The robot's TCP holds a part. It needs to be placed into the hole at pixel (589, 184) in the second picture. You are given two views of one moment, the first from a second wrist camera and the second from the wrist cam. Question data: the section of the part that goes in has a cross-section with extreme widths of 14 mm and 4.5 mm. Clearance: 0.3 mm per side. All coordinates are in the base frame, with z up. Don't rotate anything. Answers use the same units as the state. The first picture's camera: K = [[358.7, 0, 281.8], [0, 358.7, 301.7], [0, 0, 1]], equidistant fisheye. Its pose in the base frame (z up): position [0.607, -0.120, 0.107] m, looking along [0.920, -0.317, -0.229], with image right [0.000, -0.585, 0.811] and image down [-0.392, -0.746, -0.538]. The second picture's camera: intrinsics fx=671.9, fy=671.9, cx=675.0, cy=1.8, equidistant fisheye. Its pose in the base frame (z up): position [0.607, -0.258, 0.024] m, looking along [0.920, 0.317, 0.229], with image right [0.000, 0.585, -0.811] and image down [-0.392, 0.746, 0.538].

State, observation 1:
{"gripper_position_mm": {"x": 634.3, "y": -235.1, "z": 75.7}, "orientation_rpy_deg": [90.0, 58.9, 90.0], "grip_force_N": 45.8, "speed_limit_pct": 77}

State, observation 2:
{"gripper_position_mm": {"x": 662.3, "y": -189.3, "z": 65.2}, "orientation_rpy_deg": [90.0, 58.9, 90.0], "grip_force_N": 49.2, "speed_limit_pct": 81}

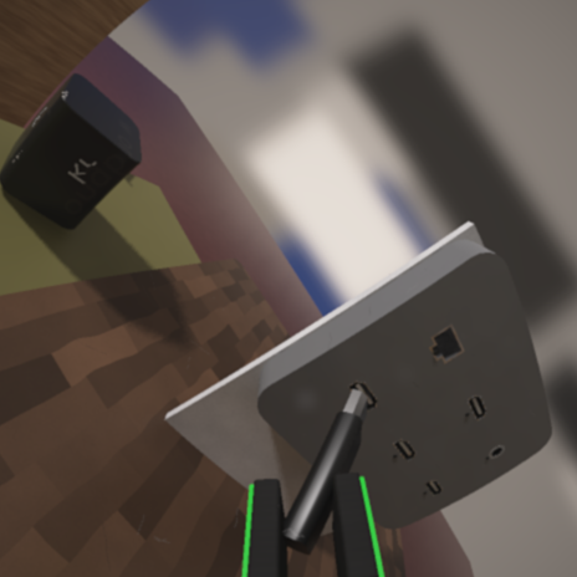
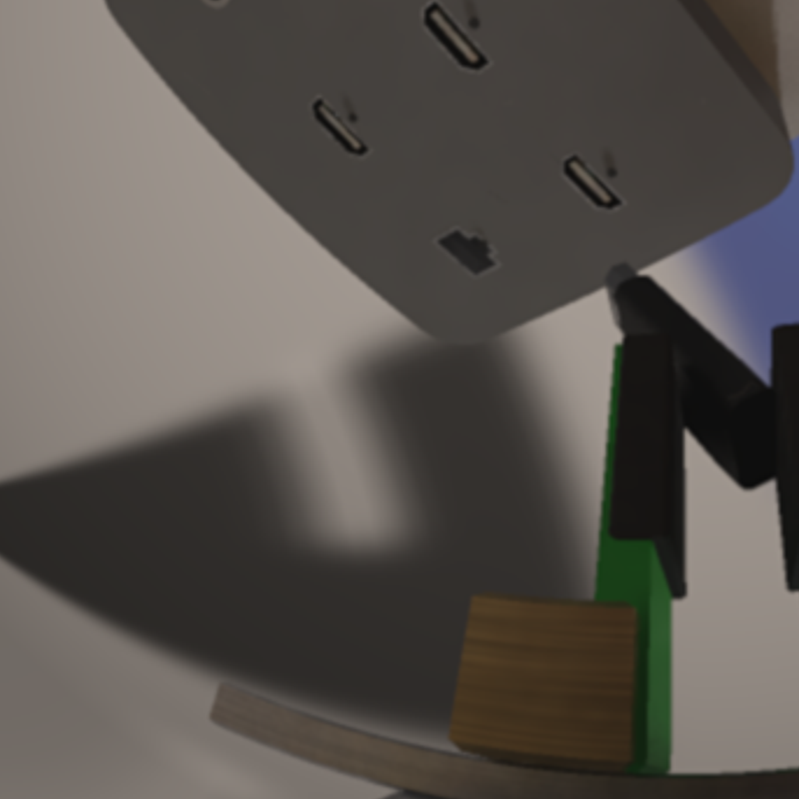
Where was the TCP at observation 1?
{"x": 634.3, "y": -235.1, "z": 75.7}
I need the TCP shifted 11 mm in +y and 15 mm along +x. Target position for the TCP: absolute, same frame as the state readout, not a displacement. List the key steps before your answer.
Now at {"x": 662.3, "y": -189.3, "z": 65.2}
Move by {"x": 15.0, "y": 11.0, "z": 0.0}
x: 662.3 + 15.0 = 677.3
y: -189.3 + 11.0 = -178.3
z: 65.2 + 0.0 = 65.2
Answer: {"x": 677.3, "y": -178.3, "z": 65.2}
